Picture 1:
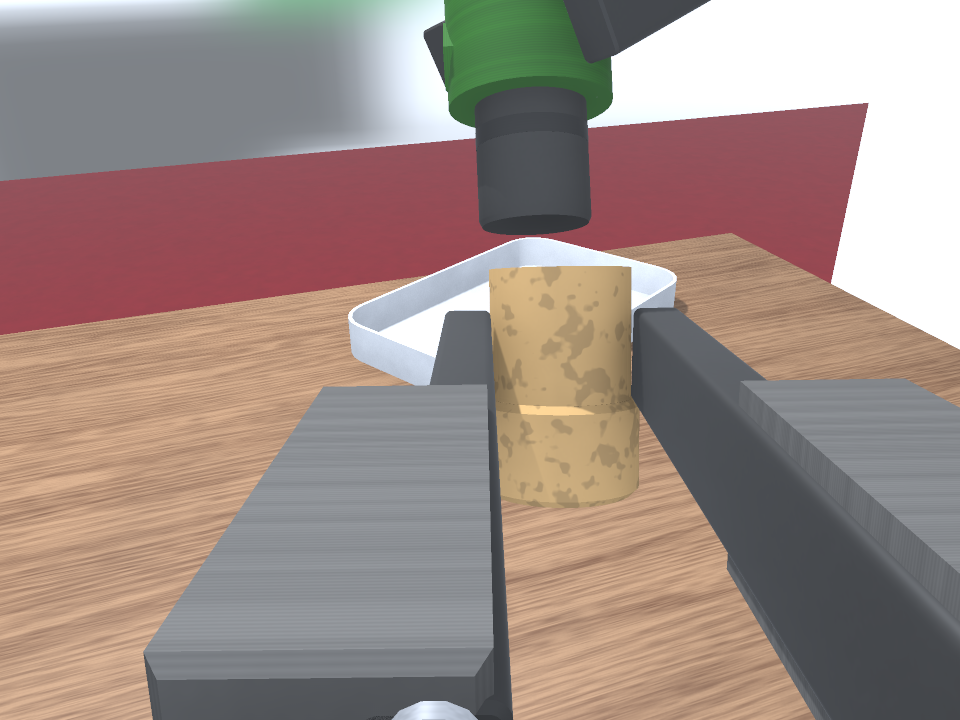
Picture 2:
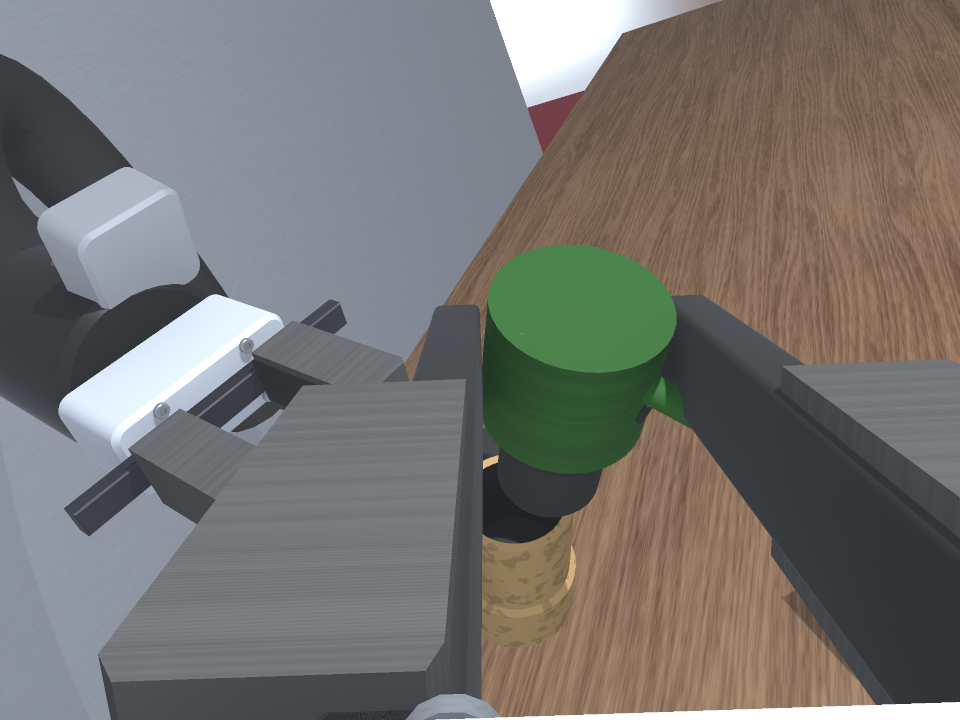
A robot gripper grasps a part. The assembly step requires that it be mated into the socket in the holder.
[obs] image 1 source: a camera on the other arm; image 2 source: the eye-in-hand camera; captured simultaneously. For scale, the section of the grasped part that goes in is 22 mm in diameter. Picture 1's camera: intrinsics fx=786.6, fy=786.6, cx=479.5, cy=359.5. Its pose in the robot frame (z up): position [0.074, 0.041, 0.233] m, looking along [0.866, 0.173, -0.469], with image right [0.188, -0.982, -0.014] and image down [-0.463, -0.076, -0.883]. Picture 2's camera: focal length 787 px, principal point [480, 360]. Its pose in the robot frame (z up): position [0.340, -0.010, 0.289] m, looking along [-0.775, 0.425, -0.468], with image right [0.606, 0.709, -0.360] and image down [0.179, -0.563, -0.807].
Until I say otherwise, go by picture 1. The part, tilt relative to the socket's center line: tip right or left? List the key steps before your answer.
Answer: Tip at [535, 225]
30 mm back along its center line: [528, 74]
If it were straight, that would be at [533, 68]
The difference has a component of 5.4 px left
At about 5.14 px/mm, that's 5.4 / 5.14 = 1.1 mm
Its back end leans asin(1.1 / 30) = 2° that way, so its tip points right
Final answer: right
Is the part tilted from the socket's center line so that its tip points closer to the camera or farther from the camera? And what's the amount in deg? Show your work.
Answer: Tip at [535, 225]
30 mm back along its center line: [528, 74]
If it were straight, that would be at [533, 68]
The difference has a component of 4.2 px farther from the camera
At about 1.45 px/mm, that's 4.2 / 1.45 = 2.9 mm
Its back end leans asin(2.9 / 30) = 6° that way, so its tip points closer to the camera
Final answer: closer, 6°
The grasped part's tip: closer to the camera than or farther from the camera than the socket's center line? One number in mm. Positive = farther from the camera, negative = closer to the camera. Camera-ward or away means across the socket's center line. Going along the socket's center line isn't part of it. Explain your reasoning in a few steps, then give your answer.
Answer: Picture 1: tip at [535, 225], socket at [559, 268]
Picture 2: tip at [547, 475], socket at [514, 500]
Let g be the gap along the axis, d the offset away from picture 1's camera, and s the offset to the right in picture 1
s ≈ -4.6 mm
In picture 1 it looks 8.5 mm out along the axis: 1.0 g - 0.03 d = 8.5
In picture 2 it looks 7.2 mm across the axis (right is positive): 0.77 d - 0.63 s = 7.2
Solving: g = 8.7 mm, d = 5.6 mm
Final answer: 5.6
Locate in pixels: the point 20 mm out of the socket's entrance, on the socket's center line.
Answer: [558, 161]
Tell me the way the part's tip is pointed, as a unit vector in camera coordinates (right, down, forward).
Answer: [0.04, 1.00, -0.02]
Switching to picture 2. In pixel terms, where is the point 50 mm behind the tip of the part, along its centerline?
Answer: [581, 305]
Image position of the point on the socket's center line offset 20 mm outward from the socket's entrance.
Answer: [513, 442]
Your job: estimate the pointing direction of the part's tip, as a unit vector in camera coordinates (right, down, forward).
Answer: [-0.06, 0.69, 0.72]
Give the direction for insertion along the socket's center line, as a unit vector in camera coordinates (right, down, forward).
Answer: [0.04, 0.72, 0.70]
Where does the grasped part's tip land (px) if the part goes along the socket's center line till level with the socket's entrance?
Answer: [546, 499]
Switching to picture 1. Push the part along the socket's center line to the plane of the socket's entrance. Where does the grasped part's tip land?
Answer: [535, 270]
